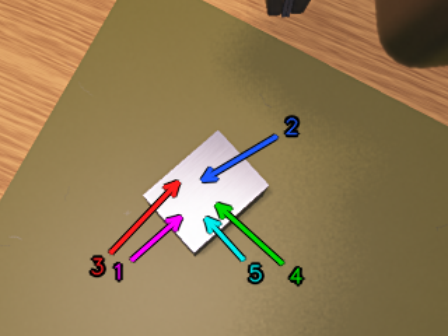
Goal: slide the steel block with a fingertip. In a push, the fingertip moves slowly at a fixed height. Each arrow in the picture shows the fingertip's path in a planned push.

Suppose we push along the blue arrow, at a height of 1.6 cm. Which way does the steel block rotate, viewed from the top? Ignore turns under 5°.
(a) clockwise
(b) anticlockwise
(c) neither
b
